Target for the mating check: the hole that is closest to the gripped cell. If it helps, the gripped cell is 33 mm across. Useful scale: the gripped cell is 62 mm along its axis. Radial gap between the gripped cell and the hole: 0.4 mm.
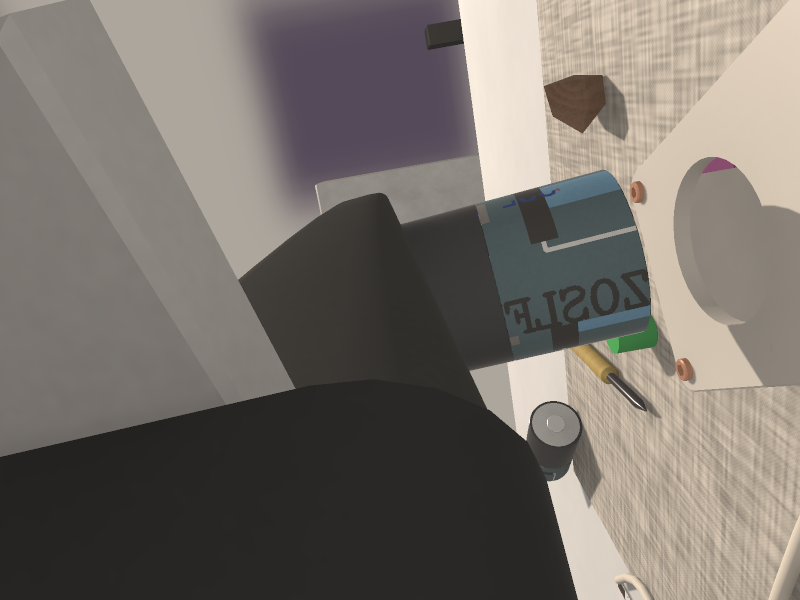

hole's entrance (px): (715, 242)
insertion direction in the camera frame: [0.98, -0.17, -0.01]
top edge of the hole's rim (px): (701, 159)
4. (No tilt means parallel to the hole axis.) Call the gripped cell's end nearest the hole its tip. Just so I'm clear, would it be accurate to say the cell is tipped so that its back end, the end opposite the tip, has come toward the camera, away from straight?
No
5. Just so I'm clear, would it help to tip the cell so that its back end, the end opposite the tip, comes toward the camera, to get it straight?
Yes
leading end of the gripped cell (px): (621, 250)
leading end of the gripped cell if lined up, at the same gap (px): (622, 258)
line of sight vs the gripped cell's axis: 78°
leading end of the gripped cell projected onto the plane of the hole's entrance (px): (715, 234)
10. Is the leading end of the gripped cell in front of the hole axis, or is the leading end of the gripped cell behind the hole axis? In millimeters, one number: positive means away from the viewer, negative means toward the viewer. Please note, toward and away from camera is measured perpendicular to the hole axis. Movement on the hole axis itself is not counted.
-0.4
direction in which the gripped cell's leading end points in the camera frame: [0.96, -0.24, -0.16]
